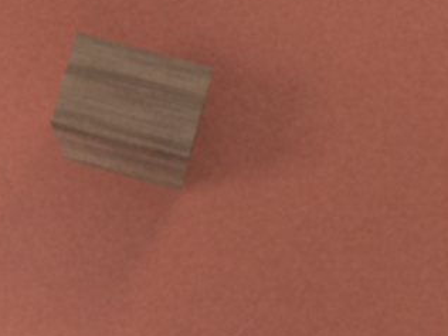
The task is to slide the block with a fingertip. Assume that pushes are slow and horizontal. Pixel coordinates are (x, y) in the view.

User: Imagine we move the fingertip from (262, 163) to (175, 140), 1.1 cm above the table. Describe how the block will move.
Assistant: It slides along with almost no turn.
